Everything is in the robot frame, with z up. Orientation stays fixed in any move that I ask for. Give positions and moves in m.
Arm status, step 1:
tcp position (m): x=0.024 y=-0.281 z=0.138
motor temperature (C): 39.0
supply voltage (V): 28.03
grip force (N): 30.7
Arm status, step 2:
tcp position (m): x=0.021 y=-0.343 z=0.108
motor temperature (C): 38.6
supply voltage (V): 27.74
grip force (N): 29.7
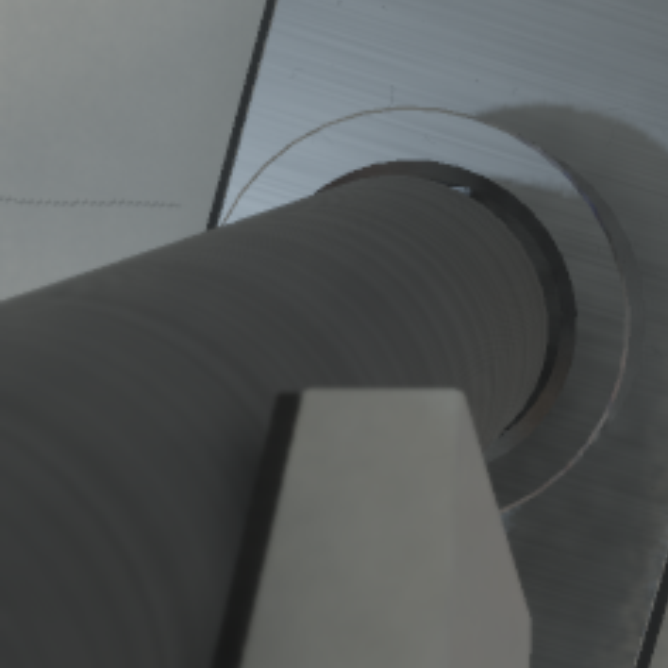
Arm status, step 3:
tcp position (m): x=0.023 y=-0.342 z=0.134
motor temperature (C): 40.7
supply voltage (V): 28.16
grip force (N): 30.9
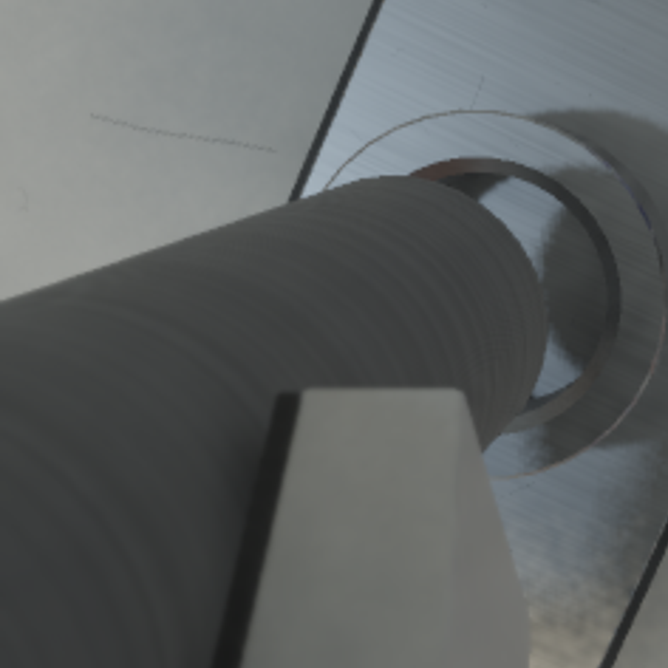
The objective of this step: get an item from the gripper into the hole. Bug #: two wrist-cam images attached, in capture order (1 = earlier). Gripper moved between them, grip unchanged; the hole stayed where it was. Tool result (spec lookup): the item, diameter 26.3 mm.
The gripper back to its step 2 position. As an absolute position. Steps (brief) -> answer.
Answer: Now at x=0.023 y=-0.342 z=0.134
Move by x=-0.002 y=-0.001 z=-0.026
x: 0.023 - 0.002 = 0.021
y: -0.342 - 0.001 = -0.343
z: 0.134 - 0.026 = 0.108
Answer: x=0.021 y=-0.343 z=0.108

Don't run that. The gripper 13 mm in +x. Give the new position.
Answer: x=0.036 y=-0.342 z=0.134
